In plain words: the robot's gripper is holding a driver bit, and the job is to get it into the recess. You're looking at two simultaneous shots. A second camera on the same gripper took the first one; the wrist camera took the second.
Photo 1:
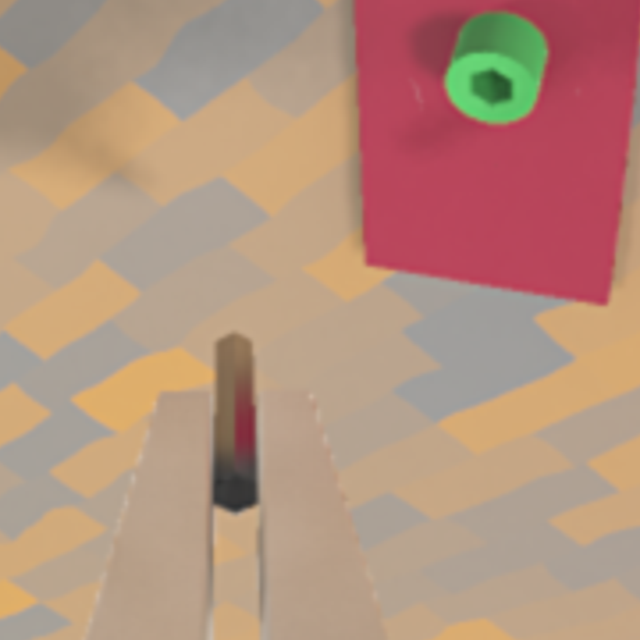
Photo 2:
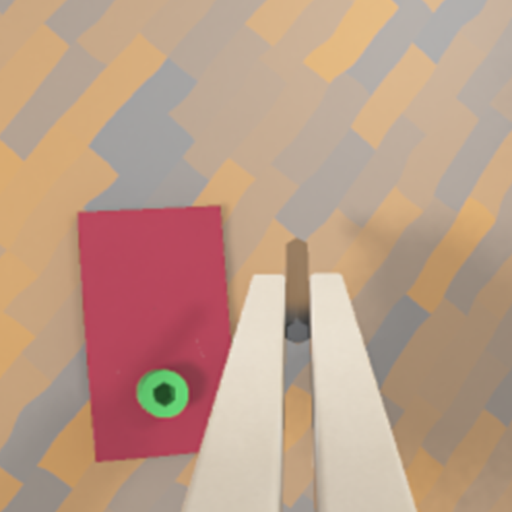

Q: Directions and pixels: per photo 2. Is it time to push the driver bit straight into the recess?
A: No. Swing the driver bit's back end 15° right and 28° up in the image, pivoting on its tip. Shift the driver bit 22.2 mm left and 29.1 mm down in the image. Then guide it straight in.
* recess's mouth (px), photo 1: (491, 88)
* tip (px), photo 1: (234, 350)
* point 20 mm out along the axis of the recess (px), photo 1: (451, 224)
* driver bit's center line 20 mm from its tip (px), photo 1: (234, 430)
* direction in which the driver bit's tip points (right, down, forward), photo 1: [0.03, -0.31, 0.95]
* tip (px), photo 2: (297, 248)
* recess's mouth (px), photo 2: (164, 394)
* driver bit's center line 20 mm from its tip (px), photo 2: (297, 294)
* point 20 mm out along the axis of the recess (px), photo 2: (183, 402)
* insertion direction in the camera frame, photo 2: [-0.27, 0.18, 0.95]
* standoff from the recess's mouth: 19.1 mm
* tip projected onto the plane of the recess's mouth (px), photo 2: (269, 255)
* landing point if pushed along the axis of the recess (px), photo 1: (281, 229)

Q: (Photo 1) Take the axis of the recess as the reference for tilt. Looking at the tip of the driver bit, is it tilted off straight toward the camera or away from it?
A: Away

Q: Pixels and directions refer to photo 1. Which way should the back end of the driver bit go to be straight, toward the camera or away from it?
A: Away from the camera, by 31°.
